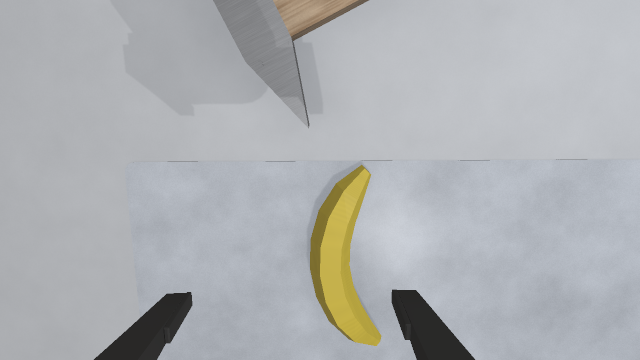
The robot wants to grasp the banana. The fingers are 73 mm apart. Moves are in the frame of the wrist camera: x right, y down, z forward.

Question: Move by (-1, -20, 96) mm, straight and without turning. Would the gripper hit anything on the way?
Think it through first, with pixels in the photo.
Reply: Path of the gripper's tip: (292, 297) to (301, 217)
Height above the table: 155 mm to 57 mm
Nothing is in the way.
Answer: No.
